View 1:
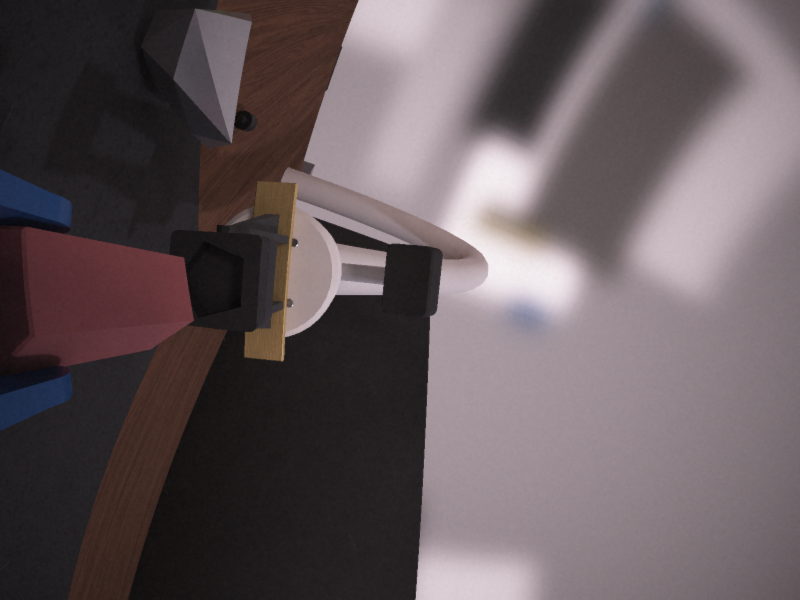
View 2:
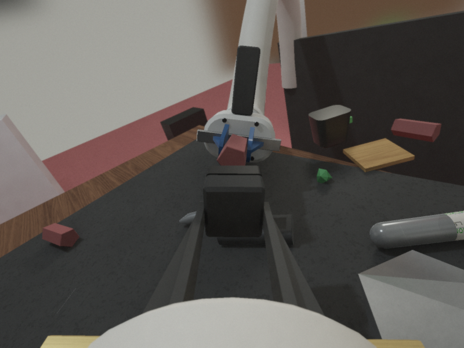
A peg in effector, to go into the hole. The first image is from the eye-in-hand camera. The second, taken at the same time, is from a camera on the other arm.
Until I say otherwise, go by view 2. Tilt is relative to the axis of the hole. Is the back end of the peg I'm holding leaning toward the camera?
No.
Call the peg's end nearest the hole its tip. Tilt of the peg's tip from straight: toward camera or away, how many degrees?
Toward, 6.3°
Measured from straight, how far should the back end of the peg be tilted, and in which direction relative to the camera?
6.3°, toward the camera
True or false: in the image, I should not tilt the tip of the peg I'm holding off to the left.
True
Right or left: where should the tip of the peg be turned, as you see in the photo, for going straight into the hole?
right
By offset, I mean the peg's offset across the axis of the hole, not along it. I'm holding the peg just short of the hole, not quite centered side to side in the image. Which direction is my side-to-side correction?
Rightward.
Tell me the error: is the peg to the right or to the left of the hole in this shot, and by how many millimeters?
To the left, 1.7 millimeters
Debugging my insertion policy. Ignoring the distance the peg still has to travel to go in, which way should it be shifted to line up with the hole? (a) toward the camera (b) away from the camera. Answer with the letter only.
b
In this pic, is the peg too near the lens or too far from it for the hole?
Too near
